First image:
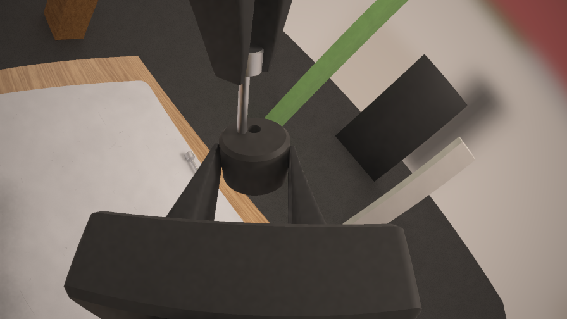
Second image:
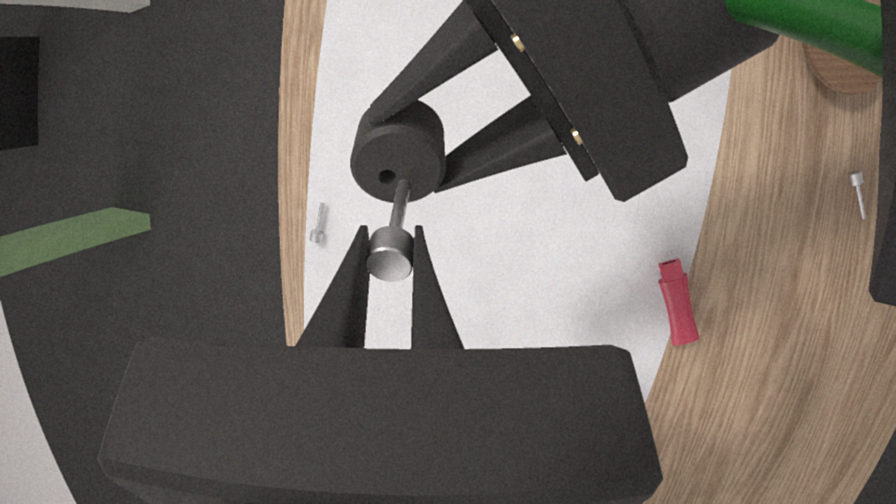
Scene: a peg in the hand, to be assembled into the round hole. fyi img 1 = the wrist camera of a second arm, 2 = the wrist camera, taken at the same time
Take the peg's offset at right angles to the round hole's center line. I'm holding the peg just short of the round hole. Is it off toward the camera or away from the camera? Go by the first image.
It's off toward the camera.

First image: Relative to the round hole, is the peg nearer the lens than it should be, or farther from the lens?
Nearer

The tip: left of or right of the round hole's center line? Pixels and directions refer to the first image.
left

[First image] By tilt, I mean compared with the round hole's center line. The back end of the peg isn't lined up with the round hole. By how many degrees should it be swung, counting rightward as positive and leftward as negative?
-4°

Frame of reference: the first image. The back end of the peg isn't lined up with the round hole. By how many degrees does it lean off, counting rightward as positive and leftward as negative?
+4°

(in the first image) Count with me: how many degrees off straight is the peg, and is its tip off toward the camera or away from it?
2 degrees, toward the camera.

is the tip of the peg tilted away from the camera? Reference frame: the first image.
no
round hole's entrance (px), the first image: (254, 129)
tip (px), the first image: (241, 132)
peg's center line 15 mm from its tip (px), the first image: (243, 101)
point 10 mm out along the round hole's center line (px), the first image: (254, 109)
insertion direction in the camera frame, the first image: [-0.04, 0.75, 0.66]
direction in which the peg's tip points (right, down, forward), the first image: [-0.12, 0.77, 0.63]
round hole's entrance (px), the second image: (387, 177)
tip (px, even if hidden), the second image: (404, 183)
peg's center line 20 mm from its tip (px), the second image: (396, 223)
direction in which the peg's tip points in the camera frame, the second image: [0.04, -0.69, 0.73]
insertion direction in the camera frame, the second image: [-0.03, -0.71, 0.70]
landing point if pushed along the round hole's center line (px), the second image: (404, 183)
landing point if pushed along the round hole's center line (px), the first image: (241, 132)
